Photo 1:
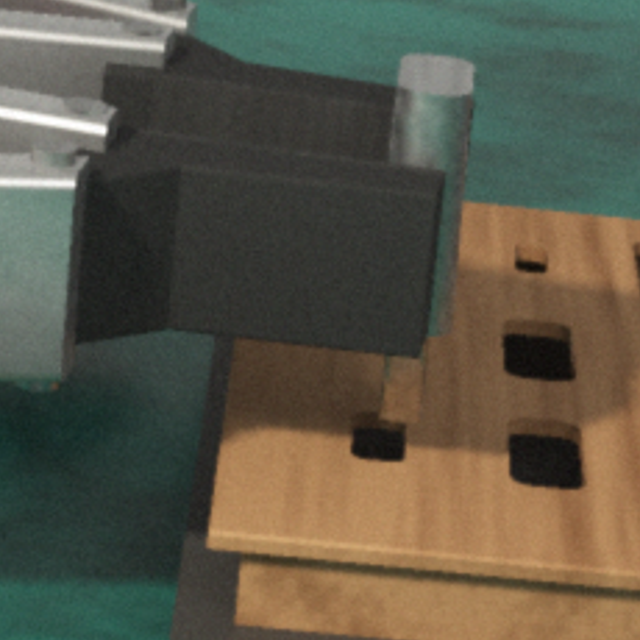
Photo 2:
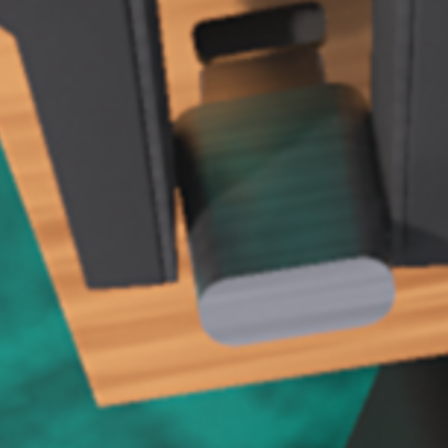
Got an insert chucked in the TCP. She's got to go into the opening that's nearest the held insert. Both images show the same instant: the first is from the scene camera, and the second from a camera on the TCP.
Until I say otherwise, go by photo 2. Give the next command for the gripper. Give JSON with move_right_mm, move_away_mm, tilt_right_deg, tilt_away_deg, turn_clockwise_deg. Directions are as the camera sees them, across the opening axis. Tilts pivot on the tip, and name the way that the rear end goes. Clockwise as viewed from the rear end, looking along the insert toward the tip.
{"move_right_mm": 0.2, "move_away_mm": -2.0, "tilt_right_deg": -2, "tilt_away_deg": 0, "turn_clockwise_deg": -2}

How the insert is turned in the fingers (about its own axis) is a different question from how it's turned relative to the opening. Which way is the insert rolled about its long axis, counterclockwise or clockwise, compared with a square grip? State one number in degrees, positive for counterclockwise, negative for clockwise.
5

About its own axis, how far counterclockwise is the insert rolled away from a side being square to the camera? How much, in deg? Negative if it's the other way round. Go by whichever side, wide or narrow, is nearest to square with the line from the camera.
0
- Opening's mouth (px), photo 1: (379, 436)
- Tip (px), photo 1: (401, 403)
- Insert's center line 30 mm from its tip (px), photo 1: (430, 134)
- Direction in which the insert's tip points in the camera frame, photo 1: [-0.11, 0.93, 0.36]
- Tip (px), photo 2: (261, 73)
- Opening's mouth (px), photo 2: (259, 35)
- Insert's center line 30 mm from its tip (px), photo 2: (289, 255)
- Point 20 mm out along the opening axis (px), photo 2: (270, 145)
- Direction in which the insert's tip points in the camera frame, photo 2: [-0.08, -0.71, 0.70]
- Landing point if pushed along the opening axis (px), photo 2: (259, 52)
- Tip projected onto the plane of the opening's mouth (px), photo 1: (397, 439)

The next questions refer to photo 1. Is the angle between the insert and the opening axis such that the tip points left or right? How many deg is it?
0 deg
